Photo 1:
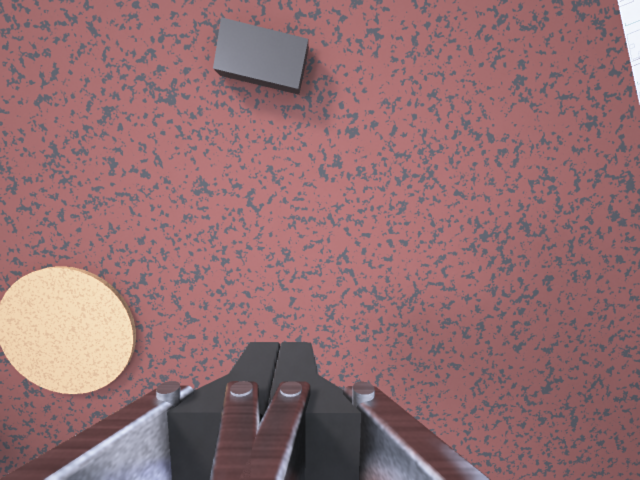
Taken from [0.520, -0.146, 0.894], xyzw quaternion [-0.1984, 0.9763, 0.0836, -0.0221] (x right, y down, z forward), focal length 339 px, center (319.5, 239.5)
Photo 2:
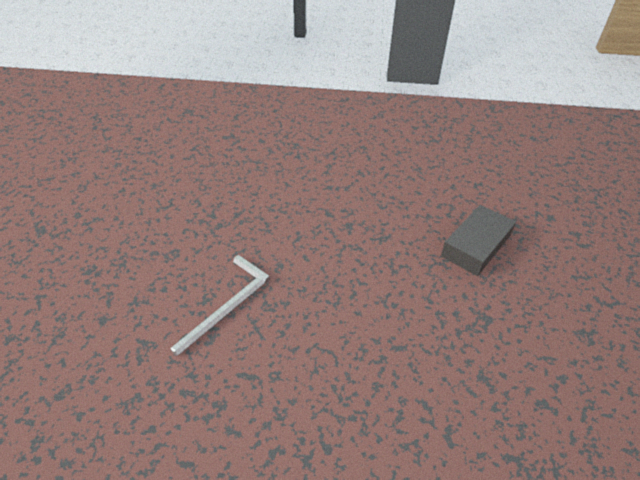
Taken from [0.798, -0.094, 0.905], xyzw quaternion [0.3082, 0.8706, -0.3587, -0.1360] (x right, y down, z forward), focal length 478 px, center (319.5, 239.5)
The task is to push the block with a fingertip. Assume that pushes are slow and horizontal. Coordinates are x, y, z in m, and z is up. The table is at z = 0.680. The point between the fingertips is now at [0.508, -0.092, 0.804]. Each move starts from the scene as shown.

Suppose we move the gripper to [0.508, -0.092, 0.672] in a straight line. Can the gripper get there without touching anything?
No

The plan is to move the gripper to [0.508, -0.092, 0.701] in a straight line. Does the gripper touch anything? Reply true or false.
false

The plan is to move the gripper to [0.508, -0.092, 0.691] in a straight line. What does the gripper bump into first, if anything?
Nothing
